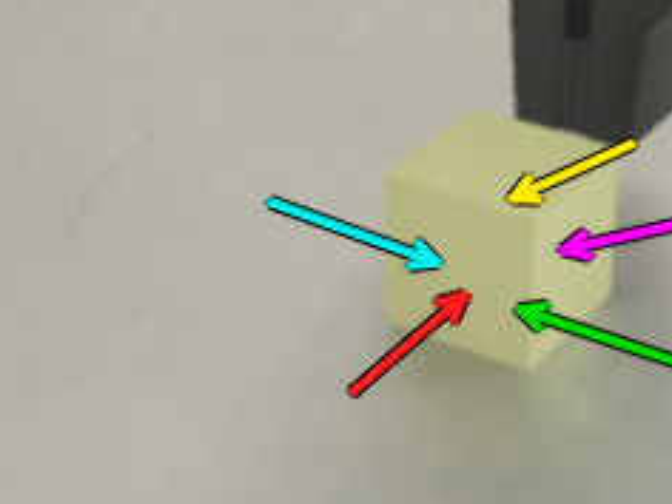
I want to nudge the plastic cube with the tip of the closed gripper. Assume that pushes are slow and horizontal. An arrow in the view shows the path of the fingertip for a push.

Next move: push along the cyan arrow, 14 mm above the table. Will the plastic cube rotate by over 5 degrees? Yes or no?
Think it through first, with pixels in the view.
The push goes from (271, 202) to (436, 262).
In the view, it goes mostly right.
The center of mass is at (500, 236).
The push's line passes below the center of mass.
Pushing right, below the center of mass, turns it counterclockwise.
Answer: Yes
